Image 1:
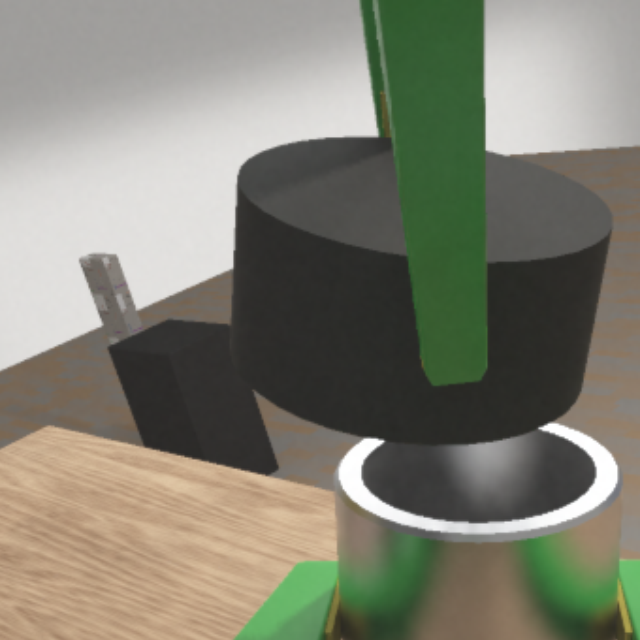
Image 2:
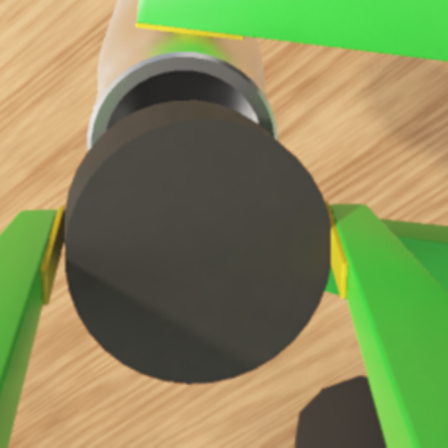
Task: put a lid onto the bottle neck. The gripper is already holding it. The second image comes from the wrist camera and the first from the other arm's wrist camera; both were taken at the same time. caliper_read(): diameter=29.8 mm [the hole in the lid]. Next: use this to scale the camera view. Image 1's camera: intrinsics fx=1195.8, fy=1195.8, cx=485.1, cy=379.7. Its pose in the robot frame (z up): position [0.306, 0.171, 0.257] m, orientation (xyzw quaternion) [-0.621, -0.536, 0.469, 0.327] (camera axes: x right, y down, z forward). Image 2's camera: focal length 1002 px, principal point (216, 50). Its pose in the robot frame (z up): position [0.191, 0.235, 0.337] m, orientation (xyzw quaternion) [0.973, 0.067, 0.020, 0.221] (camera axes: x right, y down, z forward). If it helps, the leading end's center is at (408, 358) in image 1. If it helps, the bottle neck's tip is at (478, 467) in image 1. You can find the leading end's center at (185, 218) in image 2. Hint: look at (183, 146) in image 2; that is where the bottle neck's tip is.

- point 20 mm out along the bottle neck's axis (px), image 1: (478, 274)
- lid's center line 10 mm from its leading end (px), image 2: (194, 238)
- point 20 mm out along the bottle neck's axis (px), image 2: (184, 193)
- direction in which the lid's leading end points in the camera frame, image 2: [-0.15, -0.09, 0.98]
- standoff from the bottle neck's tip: 12 mm
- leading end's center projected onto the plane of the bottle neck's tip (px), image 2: (184, 189)
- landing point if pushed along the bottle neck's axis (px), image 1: (411, 471)
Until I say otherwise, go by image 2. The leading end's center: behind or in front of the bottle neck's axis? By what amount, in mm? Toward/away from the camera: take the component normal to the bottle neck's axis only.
7 mm behind
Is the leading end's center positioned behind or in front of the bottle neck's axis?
behind
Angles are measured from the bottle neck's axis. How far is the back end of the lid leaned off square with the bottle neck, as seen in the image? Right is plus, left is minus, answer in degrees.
6°
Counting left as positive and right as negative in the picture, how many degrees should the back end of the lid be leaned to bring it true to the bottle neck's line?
6°
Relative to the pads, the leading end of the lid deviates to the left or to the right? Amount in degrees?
7 degrees left
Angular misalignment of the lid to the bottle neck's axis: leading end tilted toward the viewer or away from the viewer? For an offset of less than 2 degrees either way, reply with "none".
away
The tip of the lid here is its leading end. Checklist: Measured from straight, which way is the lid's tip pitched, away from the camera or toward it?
The tip is pitched 7° away from the camera.
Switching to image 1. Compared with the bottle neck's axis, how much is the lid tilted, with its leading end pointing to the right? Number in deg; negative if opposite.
-7
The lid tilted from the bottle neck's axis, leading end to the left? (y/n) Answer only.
yes
